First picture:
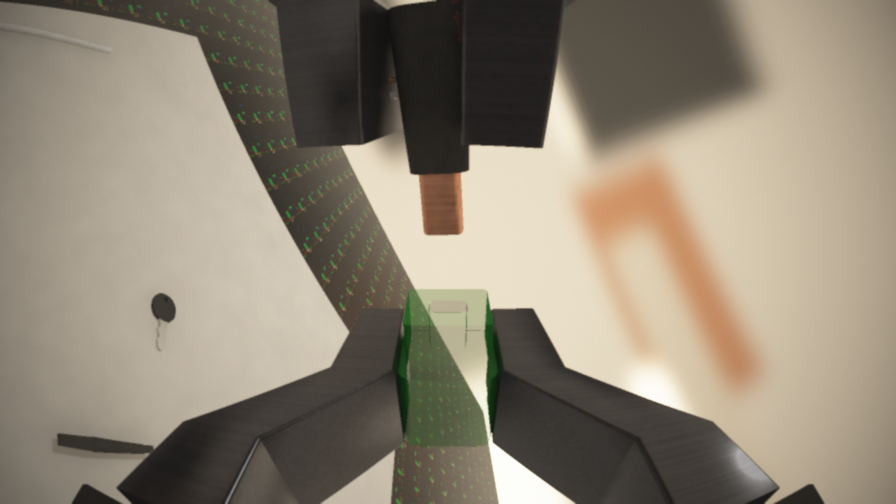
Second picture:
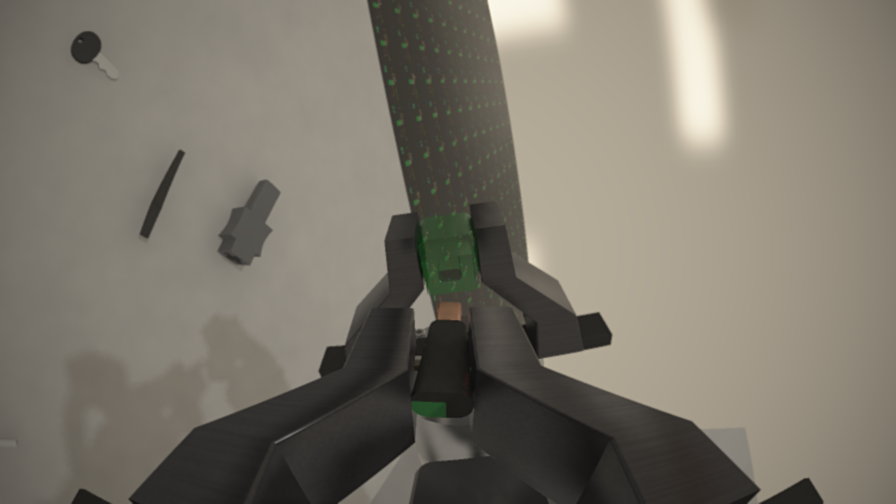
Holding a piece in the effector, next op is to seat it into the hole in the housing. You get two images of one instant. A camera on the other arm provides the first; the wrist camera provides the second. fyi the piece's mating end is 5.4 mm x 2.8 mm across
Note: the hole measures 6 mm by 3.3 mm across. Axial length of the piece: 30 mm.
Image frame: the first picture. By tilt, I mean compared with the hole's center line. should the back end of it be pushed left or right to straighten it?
right
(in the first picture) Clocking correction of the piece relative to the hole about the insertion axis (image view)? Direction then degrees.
CCW 8 deg
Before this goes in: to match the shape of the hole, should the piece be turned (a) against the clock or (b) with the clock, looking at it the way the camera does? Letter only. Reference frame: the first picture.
a
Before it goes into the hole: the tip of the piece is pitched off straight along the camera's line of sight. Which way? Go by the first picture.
Toward the lens
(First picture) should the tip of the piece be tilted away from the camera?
yes
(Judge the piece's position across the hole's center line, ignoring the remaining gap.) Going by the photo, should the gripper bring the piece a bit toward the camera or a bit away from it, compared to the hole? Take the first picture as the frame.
A bit away from the camera, 1.2 mm.
